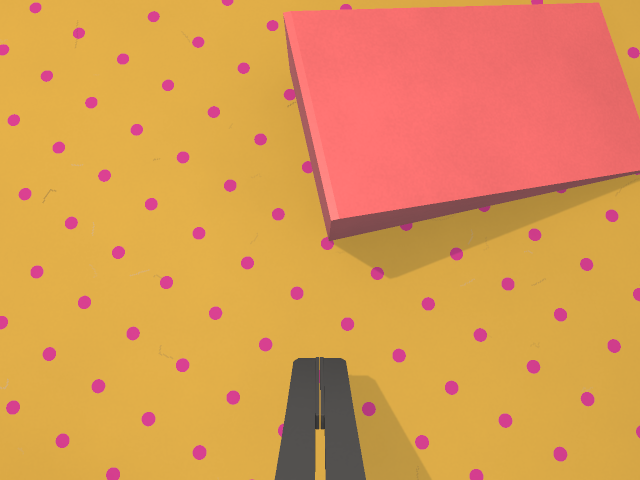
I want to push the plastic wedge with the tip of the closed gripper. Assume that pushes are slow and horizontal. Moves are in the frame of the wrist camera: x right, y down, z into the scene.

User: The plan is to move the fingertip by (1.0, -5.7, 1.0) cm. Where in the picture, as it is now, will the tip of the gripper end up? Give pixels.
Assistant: (357, 149)

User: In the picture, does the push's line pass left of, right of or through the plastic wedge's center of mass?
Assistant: Left of it

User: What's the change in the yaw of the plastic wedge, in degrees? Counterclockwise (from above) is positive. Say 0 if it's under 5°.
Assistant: -18
